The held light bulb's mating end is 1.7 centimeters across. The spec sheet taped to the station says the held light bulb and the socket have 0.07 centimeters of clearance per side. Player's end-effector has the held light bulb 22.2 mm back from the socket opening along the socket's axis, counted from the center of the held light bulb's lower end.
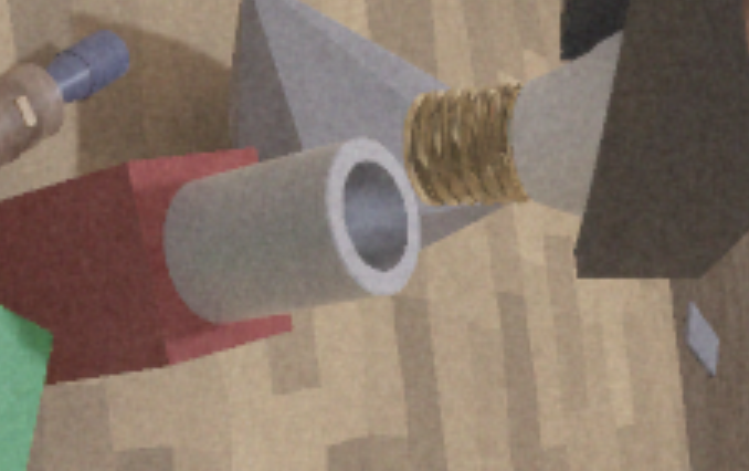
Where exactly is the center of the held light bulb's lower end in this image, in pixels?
[428, 149]
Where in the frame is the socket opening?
[376, 215]
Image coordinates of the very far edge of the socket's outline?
[405, 208]
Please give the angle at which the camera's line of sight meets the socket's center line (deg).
56°
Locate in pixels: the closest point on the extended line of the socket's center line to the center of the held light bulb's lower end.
[494, 190]
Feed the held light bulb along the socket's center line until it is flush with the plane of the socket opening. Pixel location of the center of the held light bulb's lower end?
[306, 178]
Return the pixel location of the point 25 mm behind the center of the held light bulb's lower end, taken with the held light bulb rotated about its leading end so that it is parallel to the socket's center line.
[584, 113]
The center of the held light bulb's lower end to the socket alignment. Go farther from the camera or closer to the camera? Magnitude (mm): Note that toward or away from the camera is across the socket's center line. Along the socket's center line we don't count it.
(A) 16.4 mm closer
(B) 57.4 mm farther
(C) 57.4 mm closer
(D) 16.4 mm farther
D
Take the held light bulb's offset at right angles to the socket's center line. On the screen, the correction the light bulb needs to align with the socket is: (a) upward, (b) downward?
(b) downward
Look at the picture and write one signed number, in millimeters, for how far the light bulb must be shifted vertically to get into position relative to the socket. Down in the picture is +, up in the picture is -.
+8.1 mm
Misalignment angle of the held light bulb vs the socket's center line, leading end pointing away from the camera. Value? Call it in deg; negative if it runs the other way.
-3
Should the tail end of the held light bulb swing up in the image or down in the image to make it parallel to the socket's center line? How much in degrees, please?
up, 8°
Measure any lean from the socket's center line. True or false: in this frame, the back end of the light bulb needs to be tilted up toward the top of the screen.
True
